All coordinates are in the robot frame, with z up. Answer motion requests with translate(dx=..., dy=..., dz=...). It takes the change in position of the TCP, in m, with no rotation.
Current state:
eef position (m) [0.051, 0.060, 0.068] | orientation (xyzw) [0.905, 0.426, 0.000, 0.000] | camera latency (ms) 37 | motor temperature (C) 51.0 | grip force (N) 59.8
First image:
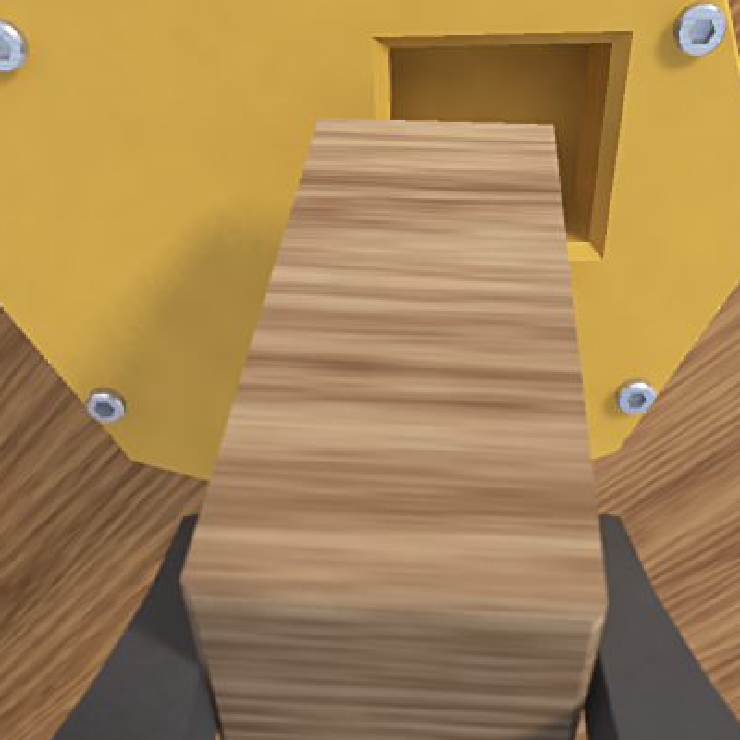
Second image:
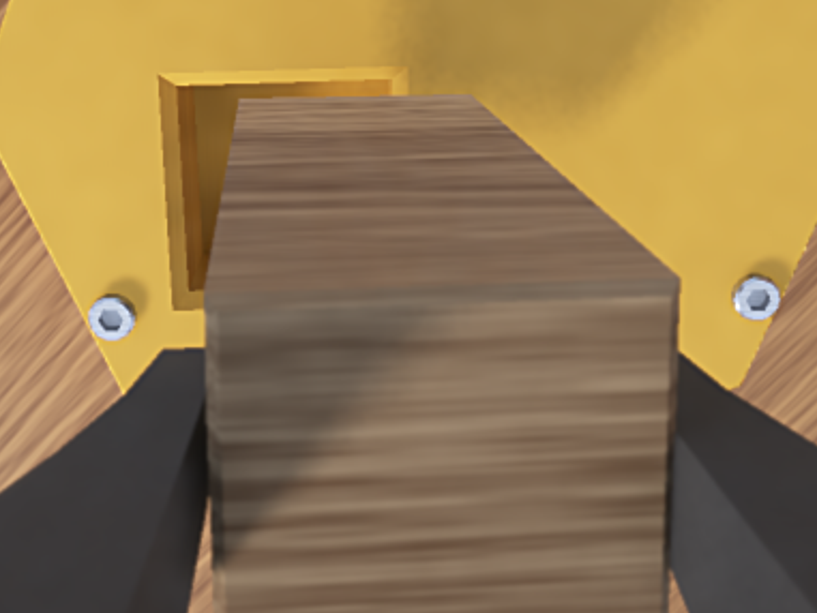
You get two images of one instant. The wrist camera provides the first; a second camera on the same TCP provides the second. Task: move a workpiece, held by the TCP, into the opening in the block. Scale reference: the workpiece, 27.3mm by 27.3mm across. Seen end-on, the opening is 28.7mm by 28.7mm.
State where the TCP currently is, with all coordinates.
[0.051, 0.060, 0.068]
